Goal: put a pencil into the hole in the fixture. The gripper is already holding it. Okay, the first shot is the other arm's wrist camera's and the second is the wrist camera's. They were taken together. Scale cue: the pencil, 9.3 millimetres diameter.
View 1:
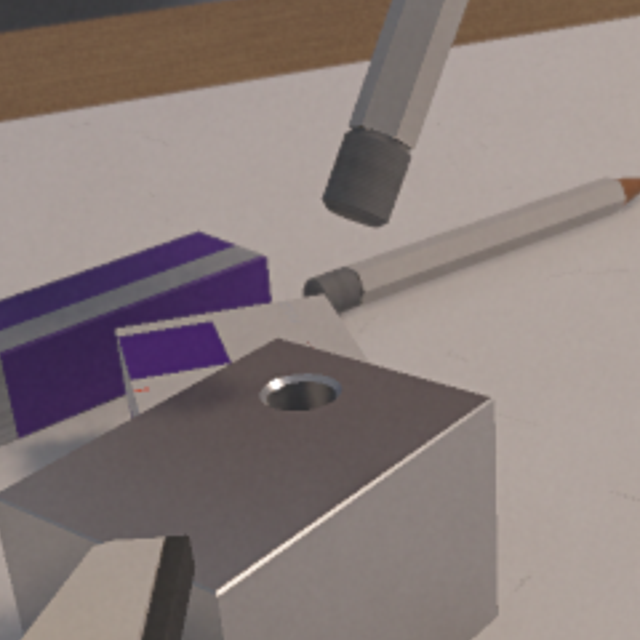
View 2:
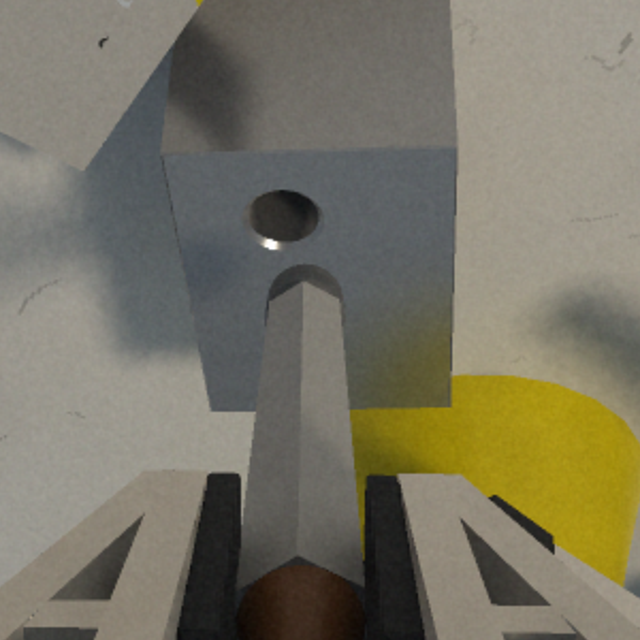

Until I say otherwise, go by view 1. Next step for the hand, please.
Tilt the pencil's rear end 25 deg to the left and 25 deg nearer to the camera, pivoting on its leading end. Shift the pencil 8.8 mm to the left and 3.7 mm nearer to the camera. Then guide it straight in.
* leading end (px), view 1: [352, 218]
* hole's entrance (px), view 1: [301, 392]
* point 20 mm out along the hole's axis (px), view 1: [287, 253]
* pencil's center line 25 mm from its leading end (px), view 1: [418, 33]
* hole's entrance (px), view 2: [283, 220]
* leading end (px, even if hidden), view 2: [305, 299]
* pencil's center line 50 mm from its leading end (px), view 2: [303, 421]
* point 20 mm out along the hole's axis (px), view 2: [277, 330]
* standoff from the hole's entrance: 22.8 mm
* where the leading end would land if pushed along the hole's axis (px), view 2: [310, 172]
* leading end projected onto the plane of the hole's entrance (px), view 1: [363, 375]
